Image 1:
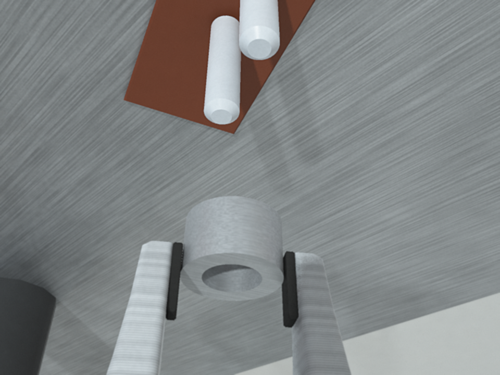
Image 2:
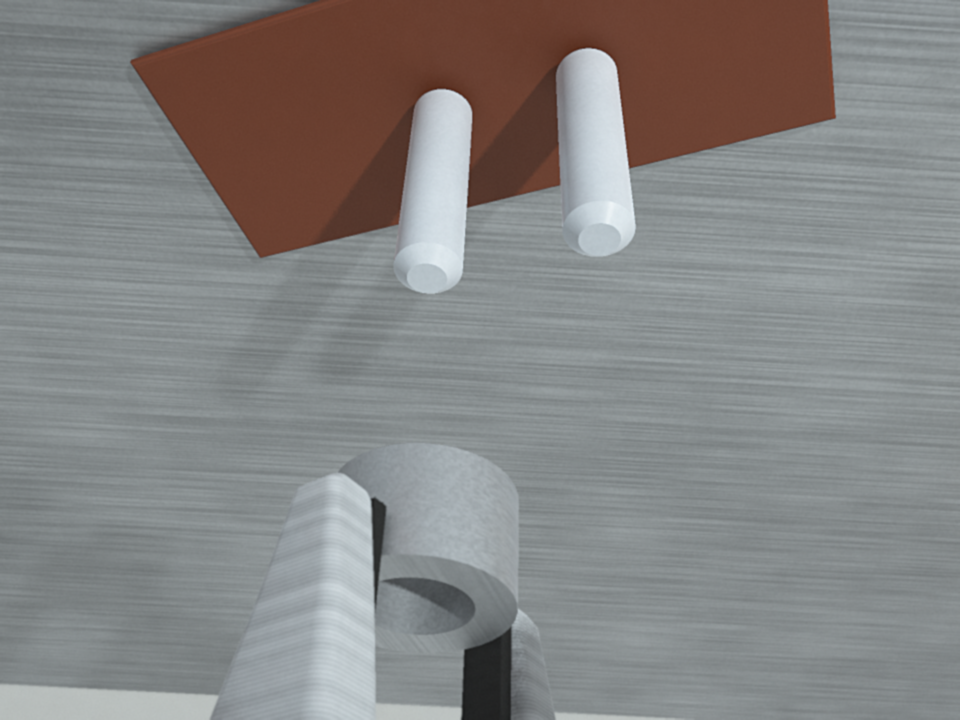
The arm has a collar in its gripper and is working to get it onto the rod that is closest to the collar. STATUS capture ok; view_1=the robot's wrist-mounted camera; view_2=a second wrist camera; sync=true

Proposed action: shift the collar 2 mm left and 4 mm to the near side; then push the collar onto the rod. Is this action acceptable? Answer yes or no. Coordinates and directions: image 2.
Yes. It's already straight, so go ahead.
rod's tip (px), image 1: [221, 116]
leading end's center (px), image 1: [233, 223]
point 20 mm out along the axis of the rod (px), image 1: [218, 175]
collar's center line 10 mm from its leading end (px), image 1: [232, 262]
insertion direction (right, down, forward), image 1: [0.00, -0.79, 0.61]
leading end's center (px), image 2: [425, 497]
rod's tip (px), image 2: [427, 278]
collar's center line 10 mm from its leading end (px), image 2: [418, 574]
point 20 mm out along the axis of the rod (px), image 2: [416, 390]
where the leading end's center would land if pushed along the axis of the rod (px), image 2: [441, 299]
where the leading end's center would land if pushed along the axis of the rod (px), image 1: [236, 120]
